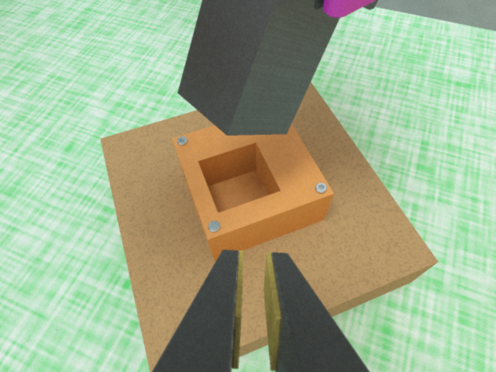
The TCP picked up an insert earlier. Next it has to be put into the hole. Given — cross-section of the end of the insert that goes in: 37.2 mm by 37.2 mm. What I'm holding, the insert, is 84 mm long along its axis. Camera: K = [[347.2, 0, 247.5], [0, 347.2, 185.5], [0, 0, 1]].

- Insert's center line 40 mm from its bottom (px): x=266, y=23
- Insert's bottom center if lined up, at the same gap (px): x=232, y=111
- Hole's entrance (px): x=238, y=175
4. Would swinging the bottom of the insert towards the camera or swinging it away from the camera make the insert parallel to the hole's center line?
Away
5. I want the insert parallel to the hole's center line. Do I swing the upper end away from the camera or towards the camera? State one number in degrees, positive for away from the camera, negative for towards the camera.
-25.8
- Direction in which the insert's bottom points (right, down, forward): [-0.35, 0.80, 0.48]
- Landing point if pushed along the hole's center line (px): x=238, y=177
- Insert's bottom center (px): x=233, y=114
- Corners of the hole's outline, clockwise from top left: x=197, y=161, x=255, y=142, x=280, y=190, x=218, y=213
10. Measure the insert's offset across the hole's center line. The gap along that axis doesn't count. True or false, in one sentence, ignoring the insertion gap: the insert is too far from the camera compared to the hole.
False, it is not too far from the camera.
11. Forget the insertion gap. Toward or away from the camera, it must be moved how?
Away from the camera
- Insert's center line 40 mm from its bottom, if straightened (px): x=226, y=35
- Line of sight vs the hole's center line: 33.4°
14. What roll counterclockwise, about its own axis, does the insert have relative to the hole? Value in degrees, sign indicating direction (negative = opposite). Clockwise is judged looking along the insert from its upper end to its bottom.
15.4
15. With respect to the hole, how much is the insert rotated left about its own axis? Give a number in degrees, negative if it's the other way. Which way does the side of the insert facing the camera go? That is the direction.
-15.4
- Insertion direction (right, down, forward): [0.02, 0.52, 0.85]
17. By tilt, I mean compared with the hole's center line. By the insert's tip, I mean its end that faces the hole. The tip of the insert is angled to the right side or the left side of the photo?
It is angled to the left side.
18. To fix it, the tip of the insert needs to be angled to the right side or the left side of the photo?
It needs to be angled to the right side.
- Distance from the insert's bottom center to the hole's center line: 1.7 mm
